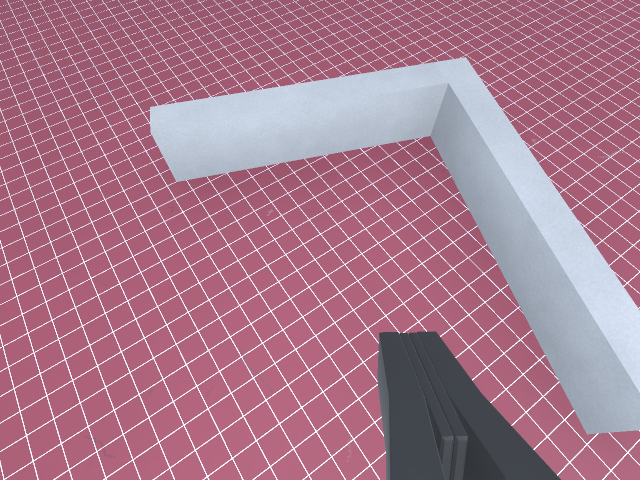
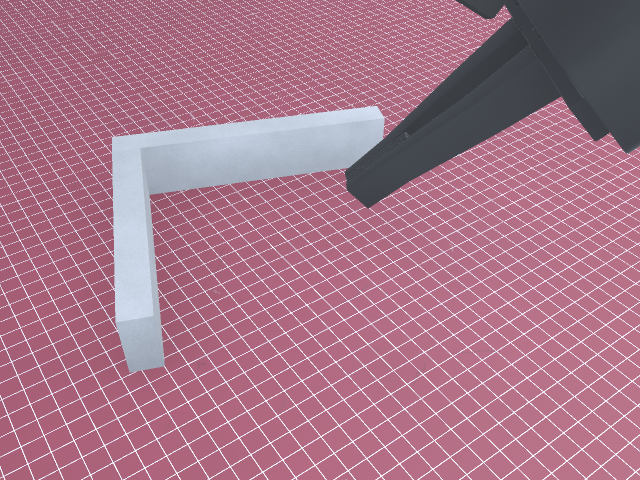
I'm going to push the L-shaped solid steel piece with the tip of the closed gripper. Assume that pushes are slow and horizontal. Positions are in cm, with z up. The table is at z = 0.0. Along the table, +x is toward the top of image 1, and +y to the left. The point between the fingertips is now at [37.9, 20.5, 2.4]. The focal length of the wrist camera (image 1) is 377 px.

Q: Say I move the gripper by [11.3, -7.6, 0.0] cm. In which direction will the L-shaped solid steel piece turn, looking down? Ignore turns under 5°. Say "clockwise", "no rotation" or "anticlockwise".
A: anticlockwise
